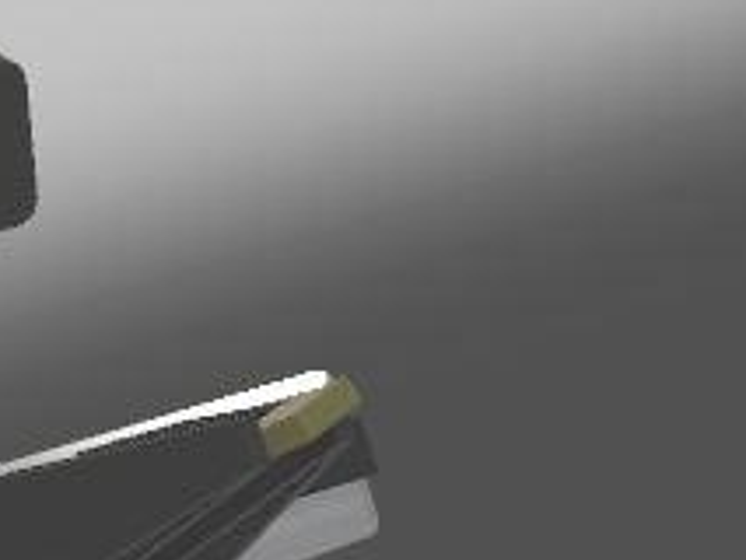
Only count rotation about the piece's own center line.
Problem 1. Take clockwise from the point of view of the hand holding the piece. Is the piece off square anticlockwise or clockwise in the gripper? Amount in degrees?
Clockwise, 19°

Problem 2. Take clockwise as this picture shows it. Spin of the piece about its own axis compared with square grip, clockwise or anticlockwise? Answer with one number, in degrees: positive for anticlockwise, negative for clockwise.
19
